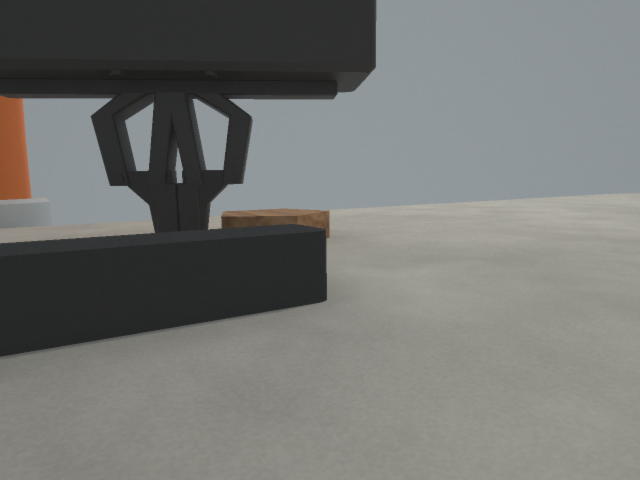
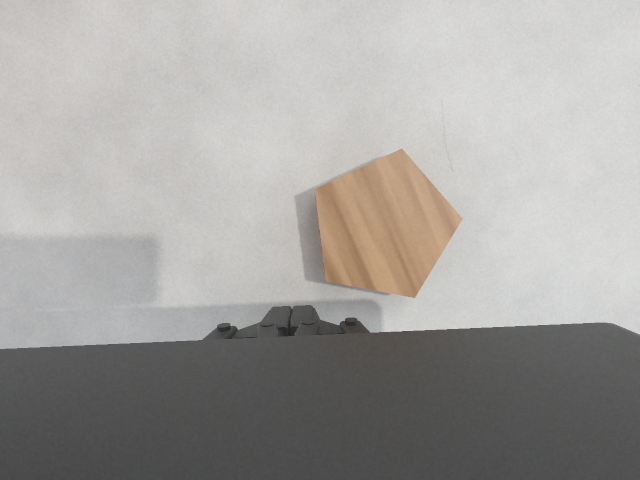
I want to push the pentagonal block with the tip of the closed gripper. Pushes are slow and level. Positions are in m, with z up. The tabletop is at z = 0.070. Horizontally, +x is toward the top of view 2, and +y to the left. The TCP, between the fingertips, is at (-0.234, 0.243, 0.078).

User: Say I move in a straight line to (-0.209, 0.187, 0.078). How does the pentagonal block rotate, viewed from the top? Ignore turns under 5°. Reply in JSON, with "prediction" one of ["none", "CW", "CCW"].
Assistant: {"prediction": "CCW"}

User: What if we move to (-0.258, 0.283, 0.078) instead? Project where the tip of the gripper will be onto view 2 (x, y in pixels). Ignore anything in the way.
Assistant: (201, 376)
